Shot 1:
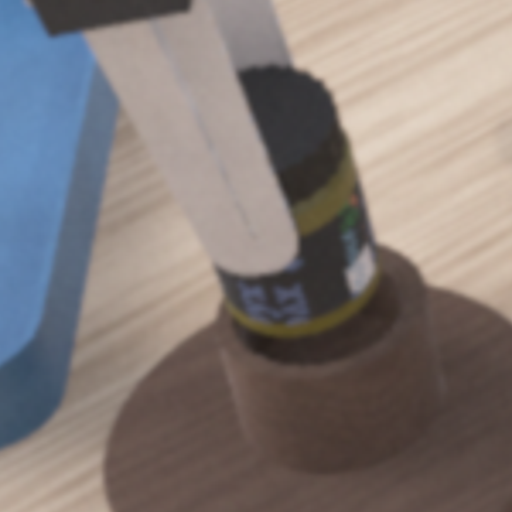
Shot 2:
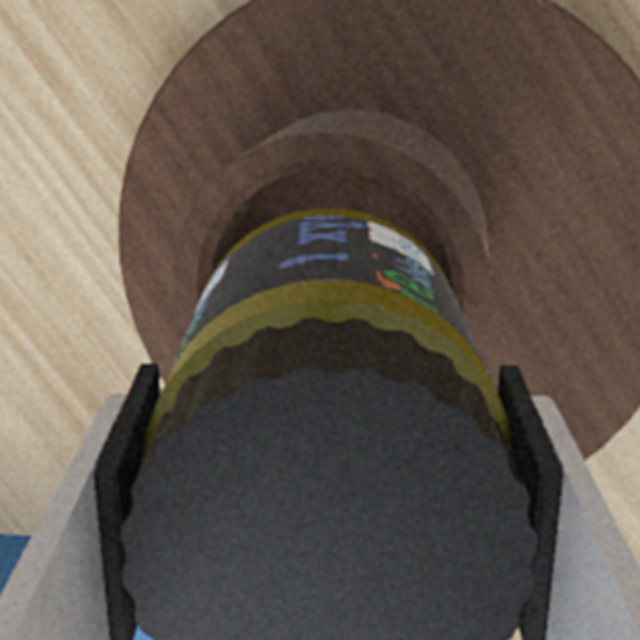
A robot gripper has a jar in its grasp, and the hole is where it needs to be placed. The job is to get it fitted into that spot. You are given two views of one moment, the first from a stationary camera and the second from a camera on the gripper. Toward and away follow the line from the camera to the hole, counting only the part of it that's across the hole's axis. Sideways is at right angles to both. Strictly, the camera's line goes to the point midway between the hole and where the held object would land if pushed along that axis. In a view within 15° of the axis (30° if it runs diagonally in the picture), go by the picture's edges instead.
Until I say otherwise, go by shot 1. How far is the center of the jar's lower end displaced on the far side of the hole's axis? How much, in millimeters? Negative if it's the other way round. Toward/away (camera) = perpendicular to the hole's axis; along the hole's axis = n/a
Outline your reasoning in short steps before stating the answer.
Shot 1: leading end at x=303, y=279, hole at x=321, y=305
Shot 2: leading end at x=328, y=330, hole at x=327, y=293
Let g be the gap along the axis, d the offset away from shot 1's camera, and s the offset to the right in shot 1
s ≈ -2.8 mm
In shot 1 it looks 7.4 mm out along the axis: 0.78 g + 0.63 d = 7.4
In shot 2 it looks 2.7 mm across the axis (right is positive): -0.8 d - 0.6 s = 2.7
Solving: g = 10.5 mm, d = -1.3 mm
Final answer: -1.3

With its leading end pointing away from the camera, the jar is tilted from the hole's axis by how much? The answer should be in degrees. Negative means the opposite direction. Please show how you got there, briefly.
If it were straight, the jar would be seen about 52° from end-on
It's seen about 43° from end-on
Its back end leans 52 - 43 = 9° closer to the camera, so its leading end points farther from the camera
Final answer: 9

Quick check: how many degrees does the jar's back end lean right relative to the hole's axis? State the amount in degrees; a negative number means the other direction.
-2
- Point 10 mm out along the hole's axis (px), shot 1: x=313, y=275
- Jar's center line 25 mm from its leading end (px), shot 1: x=283, y=211
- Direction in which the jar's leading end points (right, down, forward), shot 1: [0.09, 0.69, 0.72]
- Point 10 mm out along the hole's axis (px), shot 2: x=317, y=313
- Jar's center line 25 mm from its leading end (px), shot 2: x=328, y=403
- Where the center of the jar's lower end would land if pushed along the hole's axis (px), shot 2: x=338, y=307
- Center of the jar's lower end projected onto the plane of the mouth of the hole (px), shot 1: x=311, y=311

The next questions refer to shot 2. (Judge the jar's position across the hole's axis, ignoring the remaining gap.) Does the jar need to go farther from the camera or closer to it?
Closer to the camera, by 1.5 mm.

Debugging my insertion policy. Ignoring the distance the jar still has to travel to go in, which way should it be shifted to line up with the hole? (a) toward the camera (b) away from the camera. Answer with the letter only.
a
